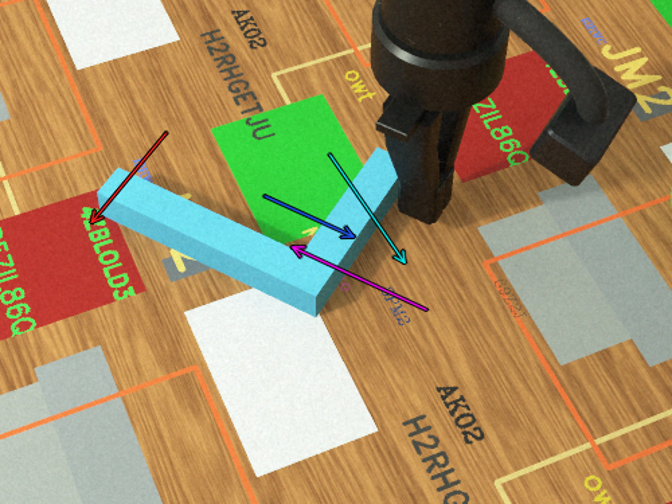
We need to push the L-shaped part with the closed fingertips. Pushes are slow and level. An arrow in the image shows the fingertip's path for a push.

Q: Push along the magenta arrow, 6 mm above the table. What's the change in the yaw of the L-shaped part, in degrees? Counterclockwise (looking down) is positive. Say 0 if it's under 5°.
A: 0
